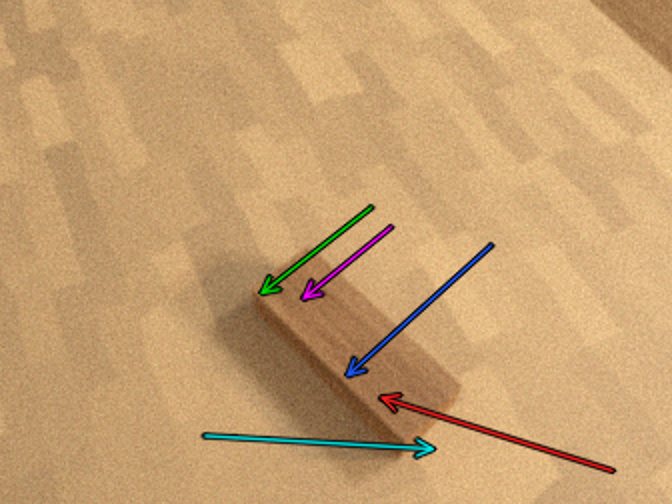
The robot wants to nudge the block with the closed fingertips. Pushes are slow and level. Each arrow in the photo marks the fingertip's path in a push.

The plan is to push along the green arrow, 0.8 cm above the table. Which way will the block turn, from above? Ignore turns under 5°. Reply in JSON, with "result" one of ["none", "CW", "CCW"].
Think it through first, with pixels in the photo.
The push goes from [371, 207] to [262, 292].
In the photo, it goes mostly left.
The center of mass is at [351, 345].
The push's line passes above the center of mass.
Pushing left, above the center of mass, turns it counterclockwise.
Answer: {"result": "CCW"}
